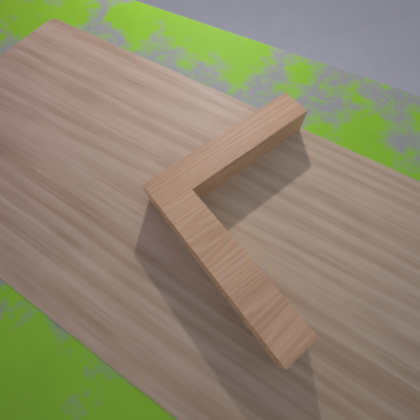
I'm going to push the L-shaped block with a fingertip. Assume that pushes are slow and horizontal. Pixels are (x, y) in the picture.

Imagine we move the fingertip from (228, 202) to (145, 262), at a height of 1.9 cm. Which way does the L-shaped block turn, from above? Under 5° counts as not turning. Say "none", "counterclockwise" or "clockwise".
none
